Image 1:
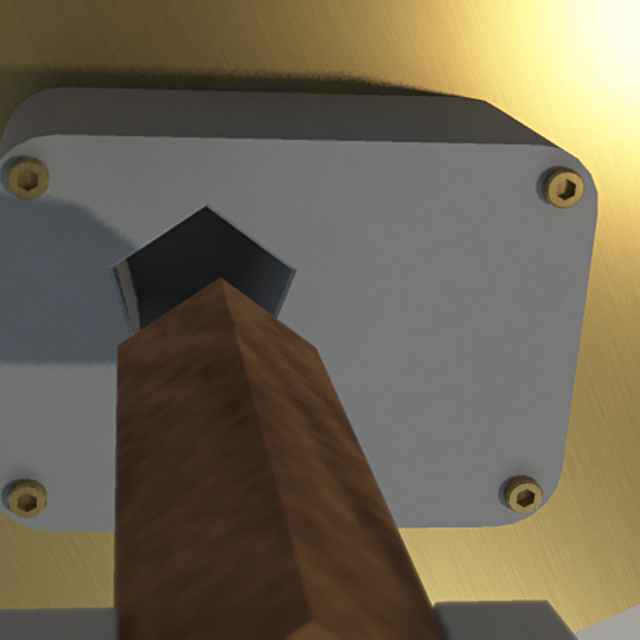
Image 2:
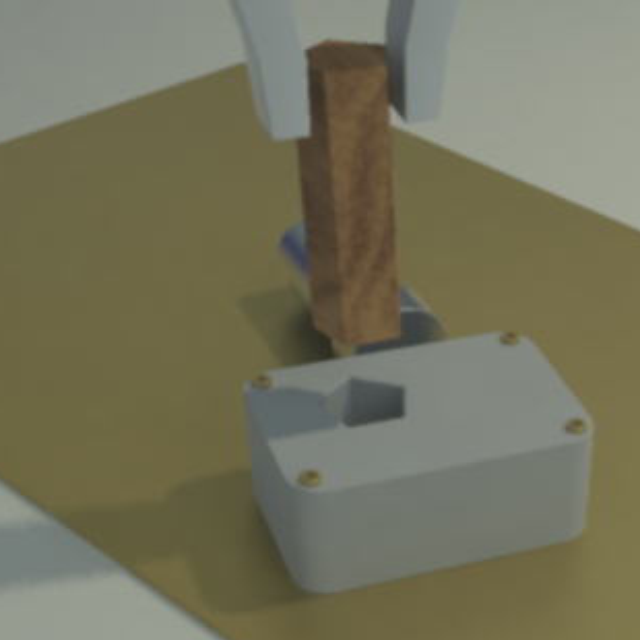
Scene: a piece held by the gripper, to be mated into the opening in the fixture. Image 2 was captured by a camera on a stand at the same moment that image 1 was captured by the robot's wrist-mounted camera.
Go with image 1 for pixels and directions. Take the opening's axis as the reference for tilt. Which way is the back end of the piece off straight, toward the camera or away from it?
Toward the camera, by 3°.

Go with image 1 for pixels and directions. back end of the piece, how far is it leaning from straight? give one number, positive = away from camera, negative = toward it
-3°

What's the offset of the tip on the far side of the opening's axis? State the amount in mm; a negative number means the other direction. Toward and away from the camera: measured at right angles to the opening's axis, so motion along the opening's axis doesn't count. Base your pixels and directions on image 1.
0.7

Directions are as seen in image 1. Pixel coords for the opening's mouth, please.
(202, 297)

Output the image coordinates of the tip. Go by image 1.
(216, 377)

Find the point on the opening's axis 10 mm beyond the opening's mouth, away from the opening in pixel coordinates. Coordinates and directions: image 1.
(209, 327)

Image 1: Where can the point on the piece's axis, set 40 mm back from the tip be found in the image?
(254, 569)

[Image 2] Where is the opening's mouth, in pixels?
(364, 400)

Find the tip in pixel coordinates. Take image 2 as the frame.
(361, 324)

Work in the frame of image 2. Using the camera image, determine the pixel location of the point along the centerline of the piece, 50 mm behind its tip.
(347, 123)

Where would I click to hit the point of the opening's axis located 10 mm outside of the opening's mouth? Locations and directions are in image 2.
(363, 367)

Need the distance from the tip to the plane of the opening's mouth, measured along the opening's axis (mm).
22.6 mm

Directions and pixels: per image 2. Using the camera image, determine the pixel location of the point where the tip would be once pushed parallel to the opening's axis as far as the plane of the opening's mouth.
(364, 402)

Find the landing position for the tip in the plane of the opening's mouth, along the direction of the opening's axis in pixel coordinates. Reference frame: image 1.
(199, 303)
